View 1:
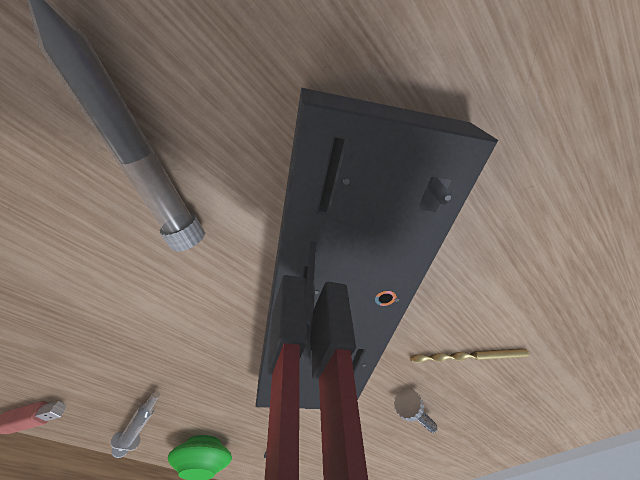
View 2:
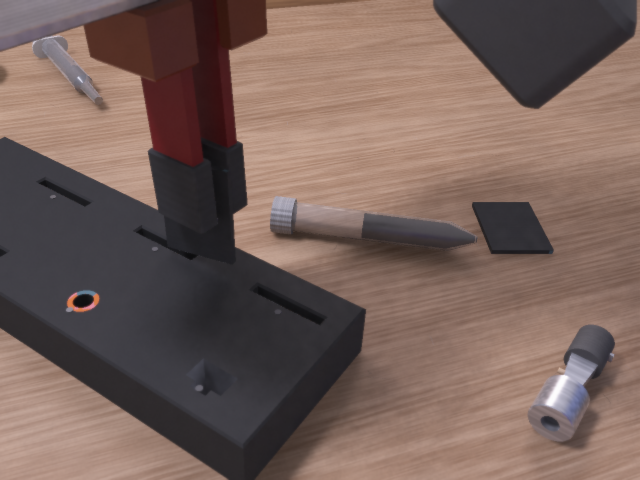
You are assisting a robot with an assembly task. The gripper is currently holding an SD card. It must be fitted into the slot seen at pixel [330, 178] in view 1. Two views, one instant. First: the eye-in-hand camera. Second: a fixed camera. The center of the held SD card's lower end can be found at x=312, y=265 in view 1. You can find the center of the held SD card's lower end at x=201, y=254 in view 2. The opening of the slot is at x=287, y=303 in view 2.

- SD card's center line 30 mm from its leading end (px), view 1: x=307, y=339
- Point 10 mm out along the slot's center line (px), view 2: x=288, y=278
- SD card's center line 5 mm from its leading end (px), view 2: x=200, y=241
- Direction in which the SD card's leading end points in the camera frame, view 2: [-0.02, 0.85, 0.53]
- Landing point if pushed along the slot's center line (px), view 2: x=201, y=261
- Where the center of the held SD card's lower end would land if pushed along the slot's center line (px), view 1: x=312, y=260

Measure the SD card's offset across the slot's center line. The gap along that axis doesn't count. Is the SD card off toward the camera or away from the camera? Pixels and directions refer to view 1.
away from the camera

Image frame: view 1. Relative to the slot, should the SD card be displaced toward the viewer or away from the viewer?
Toward the viewer

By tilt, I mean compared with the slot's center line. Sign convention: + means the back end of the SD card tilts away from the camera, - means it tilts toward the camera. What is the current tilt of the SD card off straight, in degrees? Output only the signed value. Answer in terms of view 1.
+3

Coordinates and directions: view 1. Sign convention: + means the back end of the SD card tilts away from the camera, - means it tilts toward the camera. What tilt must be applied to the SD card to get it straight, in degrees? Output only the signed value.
-3

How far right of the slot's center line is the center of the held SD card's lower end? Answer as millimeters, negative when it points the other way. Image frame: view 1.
-9.2

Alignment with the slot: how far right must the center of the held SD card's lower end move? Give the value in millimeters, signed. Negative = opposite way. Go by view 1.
9.2

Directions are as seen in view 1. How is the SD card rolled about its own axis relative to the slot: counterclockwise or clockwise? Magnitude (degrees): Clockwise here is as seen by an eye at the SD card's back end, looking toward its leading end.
Counterclockwise, 10°

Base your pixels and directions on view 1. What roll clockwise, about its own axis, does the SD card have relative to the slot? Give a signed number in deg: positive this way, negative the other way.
-10

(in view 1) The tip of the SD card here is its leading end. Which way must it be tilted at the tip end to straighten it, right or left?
left

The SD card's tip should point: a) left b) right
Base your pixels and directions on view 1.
a

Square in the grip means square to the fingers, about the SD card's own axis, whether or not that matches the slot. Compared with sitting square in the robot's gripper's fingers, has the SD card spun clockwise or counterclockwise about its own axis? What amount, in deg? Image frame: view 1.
Counterclockwise, 14°

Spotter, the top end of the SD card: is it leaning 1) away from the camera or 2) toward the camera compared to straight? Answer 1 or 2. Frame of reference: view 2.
1

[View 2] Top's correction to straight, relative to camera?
7° toward the camera.

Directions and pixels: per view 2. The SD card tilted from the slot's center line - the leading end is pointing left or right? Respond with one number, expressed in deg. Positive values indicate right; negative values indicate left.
0
